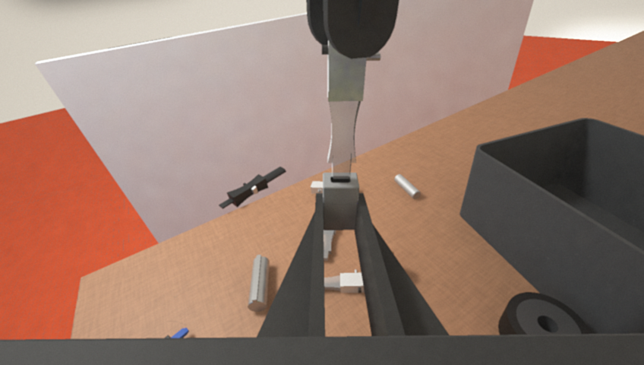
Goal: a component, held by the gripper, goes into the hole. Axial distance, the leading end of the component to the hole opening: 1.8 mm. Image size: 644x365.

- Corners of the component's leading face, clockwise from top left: (332, 173), (349, 173), (350, 178), (332, 178)

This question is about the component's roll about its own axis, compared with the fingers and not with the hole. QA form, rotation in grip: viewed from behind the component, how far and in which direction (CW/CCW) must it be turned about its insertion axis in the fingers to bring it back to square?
19° CCW

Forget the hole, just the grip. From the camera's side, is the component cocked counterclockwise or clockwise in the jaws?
clockwise

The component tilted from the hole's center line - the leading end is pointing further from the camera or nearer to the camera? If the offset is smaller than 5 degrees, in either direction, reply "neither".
neither
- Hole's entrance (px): (340, 179)
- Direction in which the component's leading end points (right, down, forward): [0.00, 0.82, 0.58]
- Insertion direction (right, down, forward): [0.00, 0.82, 0.58]
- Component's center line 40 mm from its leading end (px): (345, 74)

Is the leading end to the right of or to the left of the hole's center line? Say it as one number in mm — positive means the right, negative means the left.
0
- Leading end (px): (341, 176)

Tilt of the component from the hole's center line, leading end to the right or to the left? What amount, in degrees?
0 degrees
